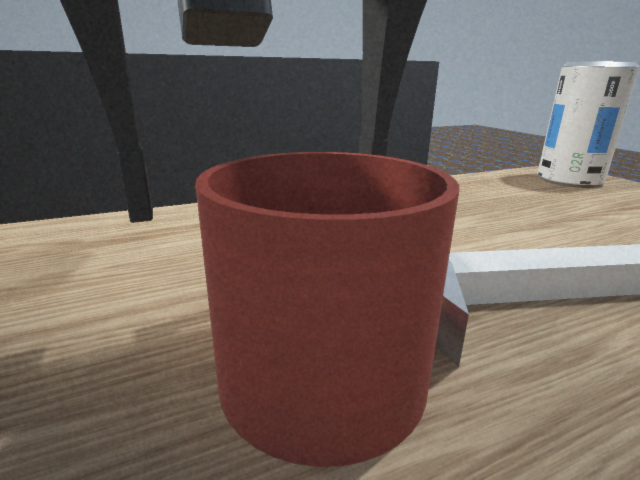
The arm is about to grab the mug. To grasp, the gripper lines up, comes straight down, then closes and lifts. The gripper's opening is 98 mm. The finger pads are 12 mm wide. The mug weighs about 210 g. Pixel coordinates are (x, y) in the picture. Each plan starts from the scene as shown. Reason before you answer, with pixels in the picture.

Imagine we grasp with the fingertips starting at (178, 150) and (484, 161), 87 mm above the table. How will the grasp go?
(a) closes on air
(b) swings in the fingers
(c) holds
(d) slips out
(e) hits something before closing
Way in: clear.
Between the pads: nothing. They close 6 mm short of it.
Answer: a

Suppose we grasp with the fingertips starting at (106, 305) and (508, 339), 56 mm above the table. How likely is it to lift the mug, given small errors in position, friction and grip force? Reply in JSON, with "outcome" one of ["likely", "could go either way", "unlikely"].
Way in: clear.
The fingers overlap it by 25 mm from their tips.
They only catch its edge, so the first finger pushes it aside.
Answer: {"outcome": "unlikely"}
